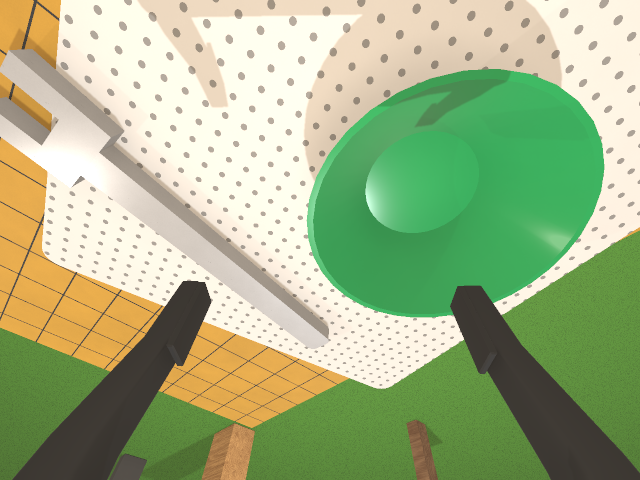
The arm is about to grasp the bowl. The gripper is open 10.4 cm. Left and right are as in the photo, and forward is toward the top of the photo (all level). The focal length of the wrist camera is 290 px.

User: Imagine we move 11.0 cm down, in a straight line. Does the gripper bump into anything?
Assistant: Yes

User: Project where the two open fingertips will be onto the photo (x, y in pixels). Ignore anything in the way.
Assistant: (260, 183) and (401, 184)
